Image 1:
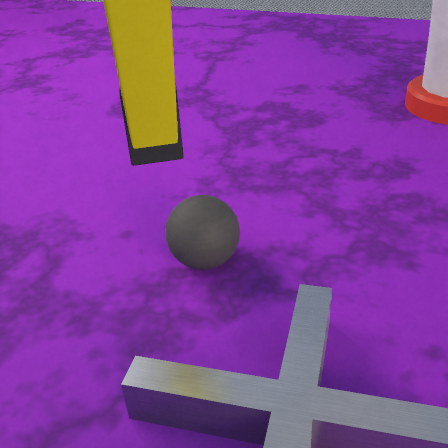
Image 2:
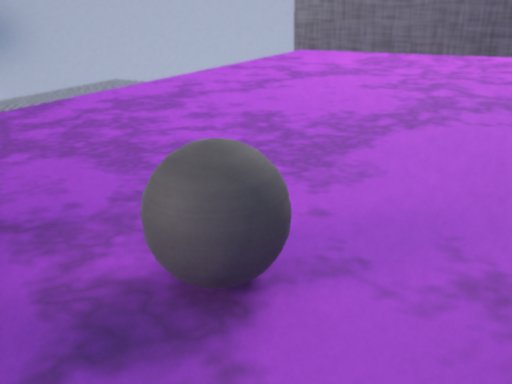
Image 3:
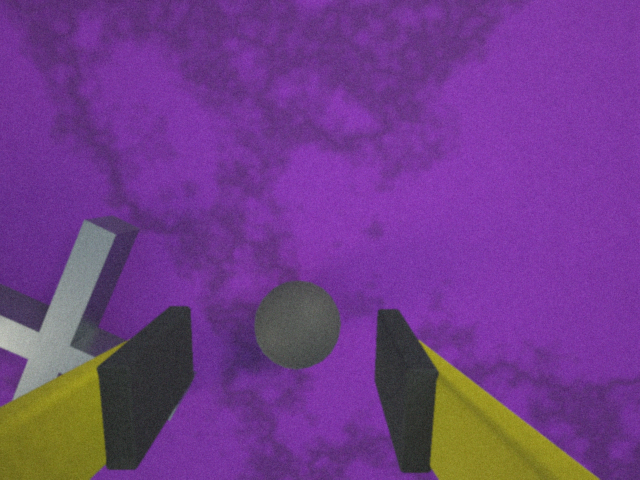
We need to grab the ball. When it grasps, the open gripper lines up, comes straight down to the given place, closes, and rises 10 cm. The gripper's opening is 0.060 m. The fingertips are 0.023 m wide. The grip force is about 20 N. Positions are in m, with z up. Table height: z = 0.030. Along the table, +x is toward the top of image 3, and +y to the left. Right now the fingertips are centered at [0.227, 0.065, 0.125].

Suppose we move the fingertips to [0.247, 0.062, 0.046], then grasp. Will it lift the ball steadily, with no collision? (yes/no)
no

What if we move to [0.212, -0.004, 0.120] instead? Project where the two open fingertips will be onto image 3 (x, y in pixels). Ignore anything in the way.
[396, 376] and [566, 379]

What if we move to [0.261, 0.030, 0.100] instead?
[301, 229] and [457, 231]
